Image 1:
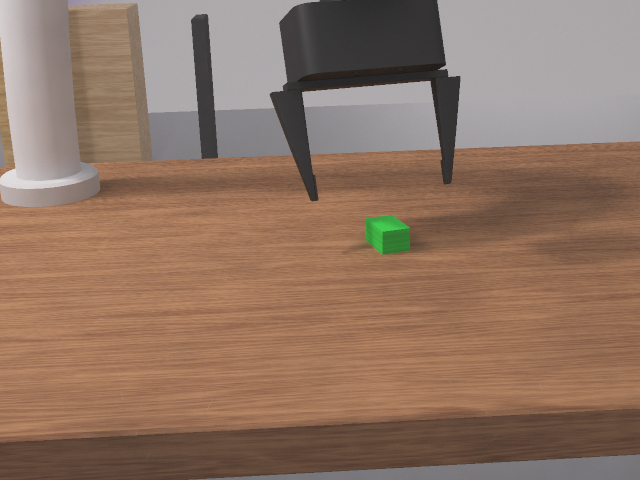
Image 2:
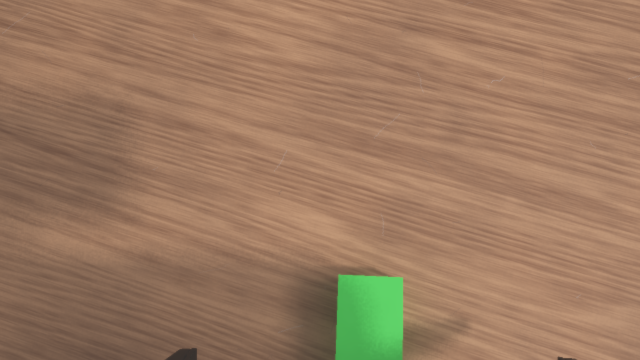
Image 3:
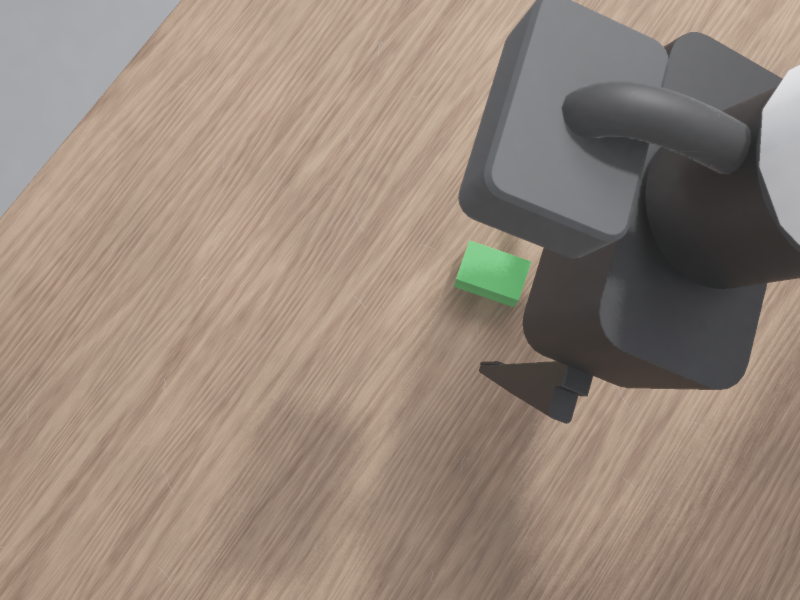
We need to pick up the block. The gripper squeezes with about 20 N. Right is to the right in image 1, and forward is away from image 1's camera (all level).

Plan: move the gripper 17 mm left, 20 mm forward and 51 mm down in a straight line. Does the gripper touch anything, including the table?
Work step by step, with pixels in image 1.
Path of the gripper's tip: [382, 192] to [360, 247]
Height above the table: 40 mm to -11 mm
After 45 mm, a finger hits the table at [424, 226].
Answer: Yes
